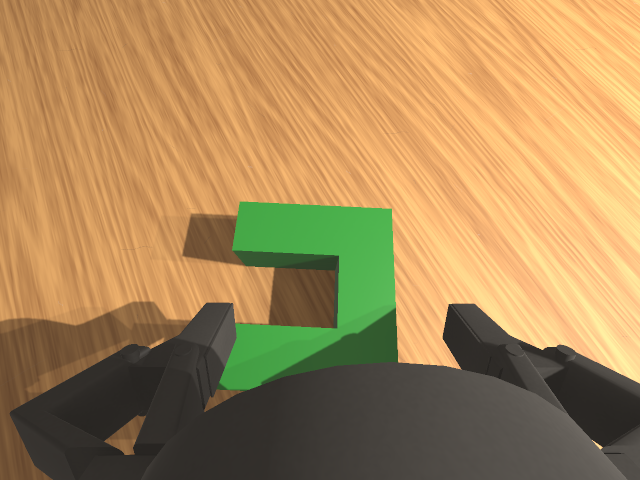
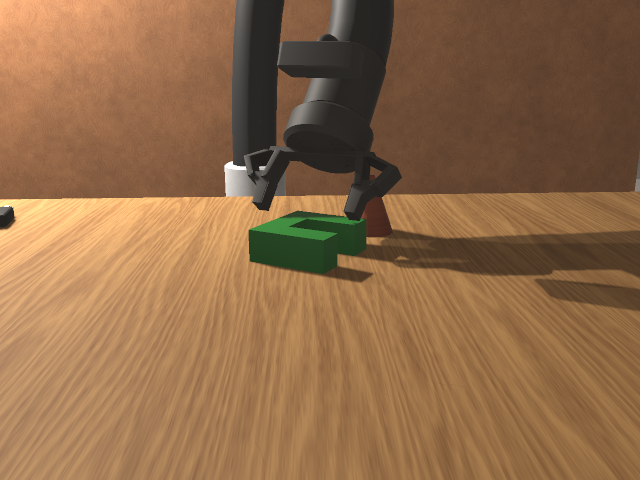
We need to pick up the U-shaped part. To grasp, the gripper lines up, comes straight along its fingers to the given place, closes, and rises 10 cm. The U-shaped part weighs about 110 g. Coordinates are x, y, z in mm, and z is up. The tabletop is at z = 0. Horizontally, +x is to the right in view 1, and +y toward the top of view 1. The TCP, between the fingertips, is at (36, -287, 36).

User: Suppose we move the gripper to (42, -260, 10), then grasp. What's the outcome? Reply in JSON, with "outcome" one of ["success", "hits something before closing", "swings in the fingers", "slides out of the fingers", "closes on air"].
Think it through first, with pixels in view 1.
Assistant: Open fingertips: (265, 269) and (427, 270)
Their height above the table: 10 mm
Way in: a finger hits the U-shaped part at (223, 323).
Answer: {"outcome": "hits something before closing"}
